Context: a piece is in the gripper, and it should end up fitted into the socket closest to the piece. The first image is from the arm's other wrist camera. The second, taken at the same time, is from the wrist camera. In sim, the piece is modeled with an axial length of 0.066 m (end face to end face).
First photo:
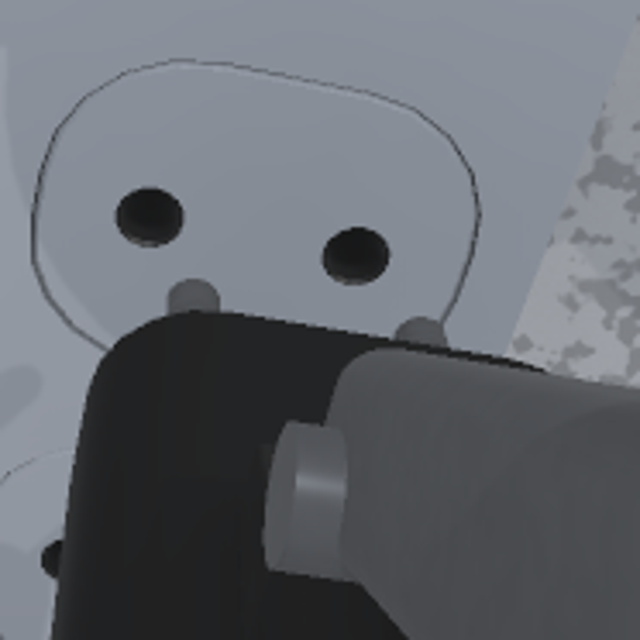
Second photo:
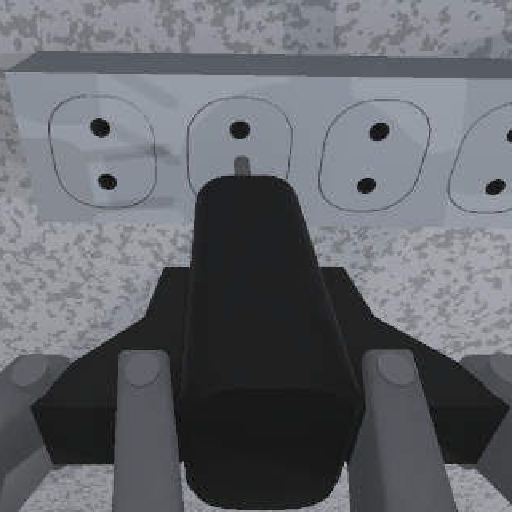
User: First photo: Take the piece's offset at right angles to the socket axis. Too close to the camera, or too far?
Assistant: Too far.
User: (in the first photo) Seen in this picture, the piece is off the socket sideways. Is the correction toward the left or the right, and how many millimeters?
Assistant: Toward the left, 3.8 mm
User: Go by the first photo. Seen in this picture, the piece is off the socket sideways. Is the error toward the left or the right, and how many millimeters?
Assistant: Toward the right, 3.8 mm
